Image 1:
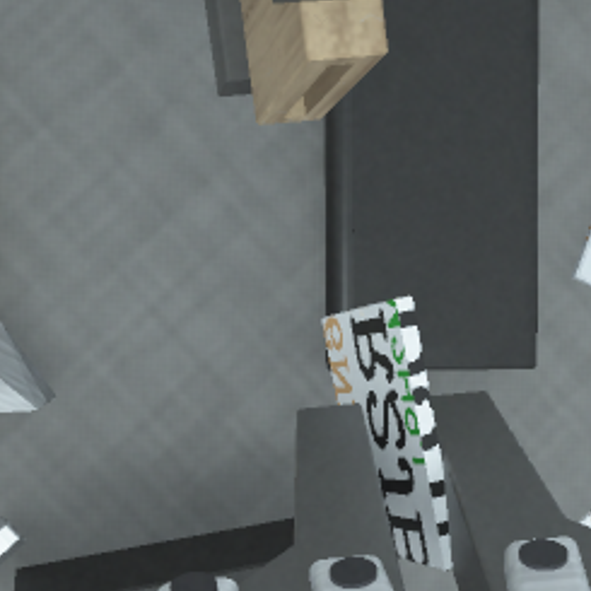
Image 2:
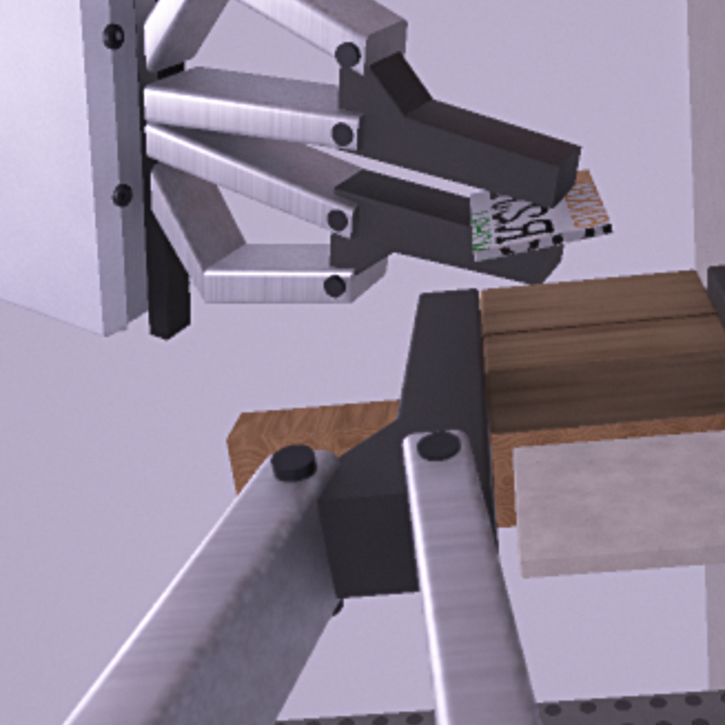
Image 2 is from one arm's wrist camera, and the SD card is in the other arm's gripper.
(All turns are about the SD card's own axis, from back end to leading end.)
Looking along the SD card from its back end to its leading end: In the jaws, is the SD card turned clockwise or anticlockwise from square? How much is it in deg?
19 degrees clockwise
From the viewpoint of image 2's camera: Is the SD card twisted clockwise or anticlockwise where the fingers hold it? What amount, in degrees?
19 degrees anticlockwise
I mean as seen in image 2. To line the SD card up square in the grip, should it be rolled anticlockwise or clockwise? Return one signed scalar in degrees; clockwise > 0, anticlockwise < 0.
19
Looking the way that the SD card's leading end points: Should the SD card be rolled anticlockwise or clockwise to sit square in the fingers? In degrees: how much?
19 degrees anticlockwise
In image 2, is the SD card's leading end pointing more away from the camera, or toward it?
Toward
